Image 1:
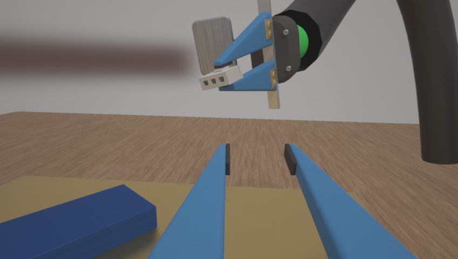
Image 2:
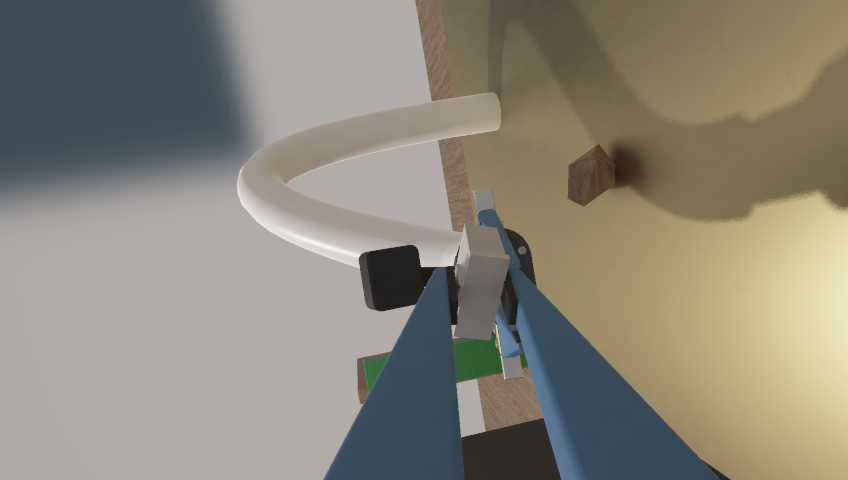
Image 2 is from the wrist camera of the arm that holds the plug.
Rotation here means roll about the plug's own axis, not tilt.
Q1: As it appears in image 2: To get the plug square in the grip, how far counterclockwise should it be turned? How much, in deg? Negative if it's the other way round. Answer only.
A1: 8
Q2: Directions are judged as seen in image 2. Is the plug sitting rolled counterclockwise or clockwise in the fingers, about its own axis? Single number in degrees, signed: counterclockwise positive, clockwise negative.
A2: -8
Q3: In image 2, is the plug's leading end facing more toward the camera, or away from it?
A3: Away
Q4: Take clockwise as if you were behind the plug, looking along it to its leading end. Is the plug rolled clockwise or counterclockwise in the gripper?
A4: Clockwise
